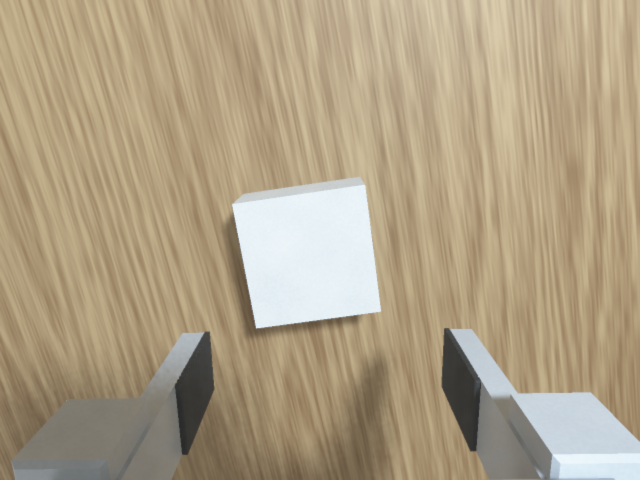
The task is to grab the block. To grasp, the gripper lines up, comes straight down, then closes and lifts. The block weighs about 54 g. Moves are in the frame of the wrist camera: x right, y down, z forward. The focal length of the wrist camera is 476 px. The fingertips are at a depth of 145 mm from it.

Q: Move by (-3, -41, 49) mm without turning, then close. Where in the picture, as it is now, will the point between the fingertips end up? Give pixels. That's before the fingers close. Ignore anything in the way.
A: (318, 228)

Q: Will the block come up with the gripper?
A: Yes

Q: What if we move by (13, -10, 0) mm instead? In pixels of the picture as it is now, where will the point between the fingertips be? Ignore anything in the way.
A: (369, 326)

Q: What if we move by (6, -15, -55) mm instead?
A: (364, 352)

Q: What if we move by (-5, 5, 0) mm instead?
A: (309, 376)

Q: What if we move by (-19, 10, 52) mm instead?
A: (280, 352)

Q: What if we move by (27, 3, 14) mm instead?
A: (408, 358)
